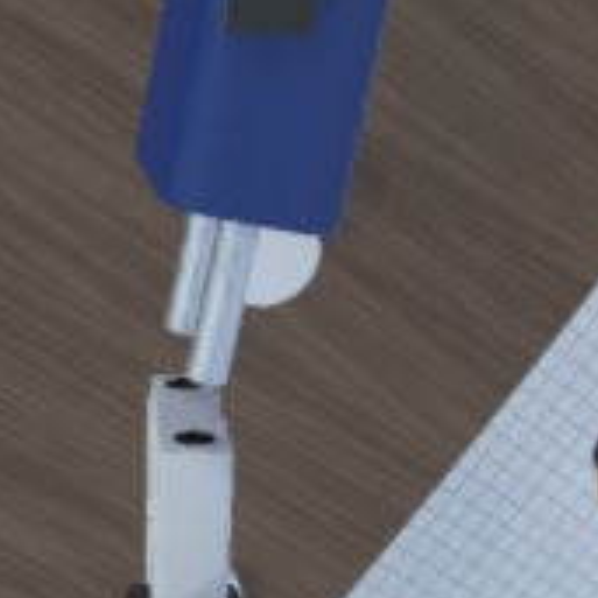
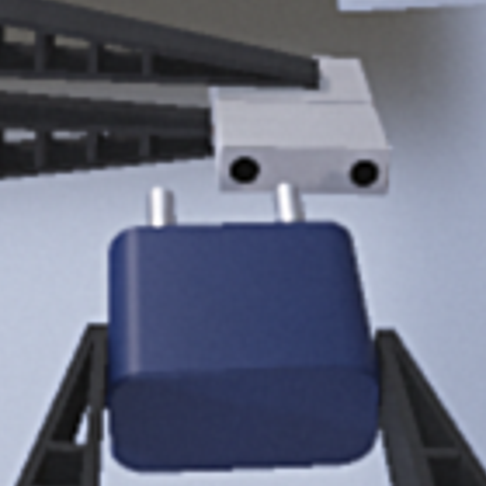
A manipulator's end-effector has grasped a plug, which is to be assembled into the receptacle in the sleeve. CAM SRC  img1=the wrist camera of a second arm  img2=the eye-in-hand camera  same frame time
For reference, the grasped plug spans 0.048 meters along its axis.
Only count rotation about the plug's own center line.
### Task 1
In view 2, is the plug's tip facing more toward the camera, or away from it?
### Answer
away

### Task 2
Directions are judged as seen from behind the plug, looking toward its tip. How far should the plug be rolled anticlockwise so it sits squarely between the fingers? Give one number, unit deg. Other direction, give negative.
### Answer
-3
